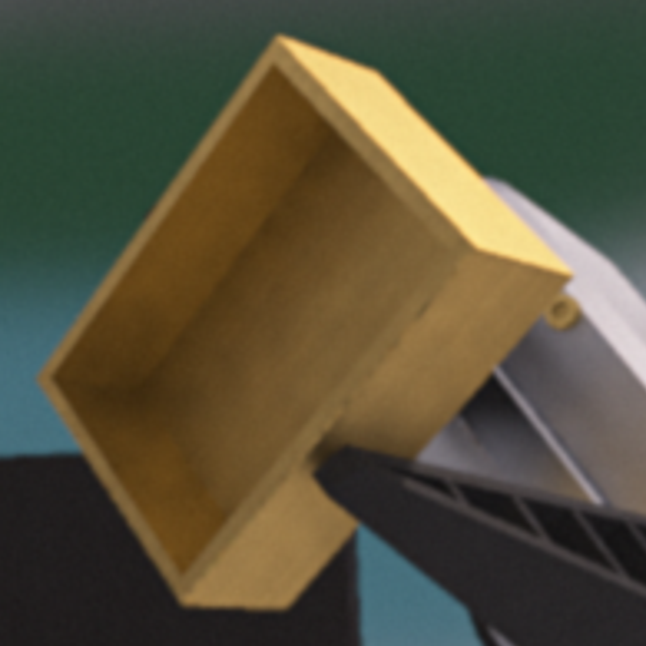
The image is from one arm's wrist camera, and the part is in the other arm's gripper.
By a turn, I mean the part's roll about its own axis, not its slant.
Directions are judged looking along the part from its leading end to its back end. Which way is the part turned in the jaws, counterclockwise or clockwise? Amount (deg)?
counterclockwise, 4°
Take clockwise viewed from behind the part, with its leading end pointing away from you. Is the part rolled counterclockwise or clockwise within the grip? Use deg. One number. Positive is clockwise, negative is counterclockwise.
4
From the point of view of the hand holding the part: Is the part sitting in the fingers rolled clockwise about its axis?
yes
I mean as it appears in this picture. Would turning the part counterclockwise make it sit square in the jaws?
no
